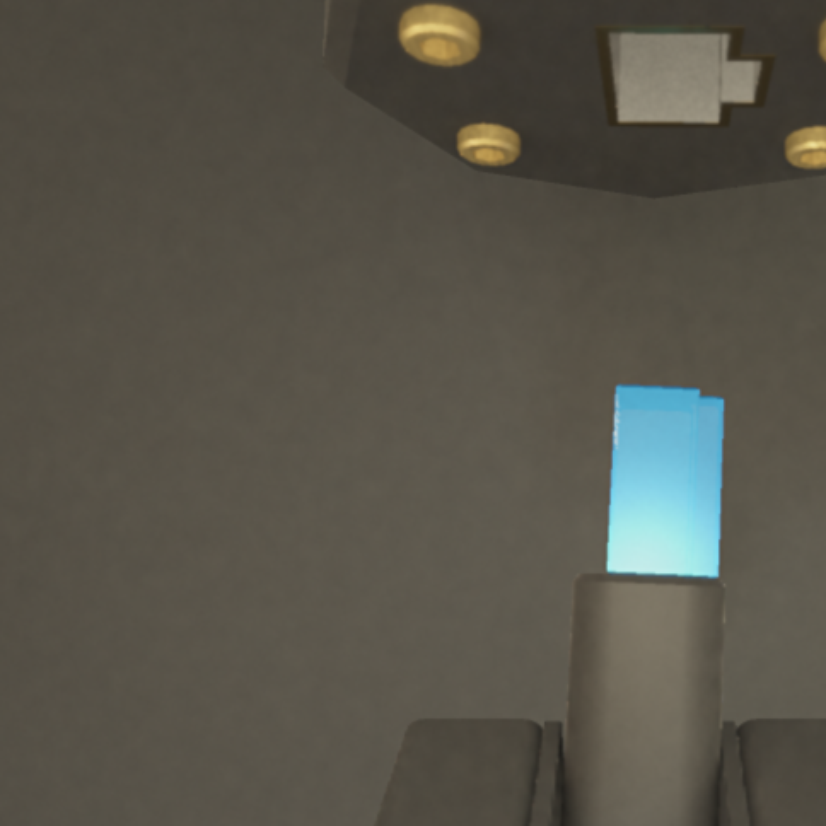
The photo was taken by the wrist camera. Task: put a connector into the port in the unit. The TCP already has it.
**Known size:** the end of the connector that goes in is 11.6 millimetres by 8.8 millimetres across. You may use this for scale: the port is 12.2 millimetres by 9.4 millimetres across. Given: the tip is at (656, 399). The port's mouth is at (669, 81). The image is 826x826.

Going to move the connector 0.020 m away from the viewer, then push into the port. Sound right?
Not yet. That move goes the wrong way. Swing the connector's tail end 2.5° away from the viewer, pivoting on its tip. Shift the connector 0.020 m toward the viewer. Then guide it straight in.

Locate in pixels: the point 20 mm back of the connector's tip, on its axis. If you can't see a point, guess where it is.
(646, 636)

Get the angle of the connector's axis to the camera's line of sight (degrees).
79.2

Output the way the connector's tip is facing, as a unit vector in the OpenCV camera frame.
[0.04, -0.99, 0.11]

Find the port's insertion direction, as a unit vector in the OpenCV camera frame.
[0.02, -1.00, 0.07]

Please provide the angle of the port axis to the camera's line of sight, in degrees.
64.0

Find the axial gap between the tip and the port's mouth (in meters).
0.018

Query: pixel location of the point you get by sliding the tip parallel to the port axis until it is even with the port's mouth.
(660, 189)
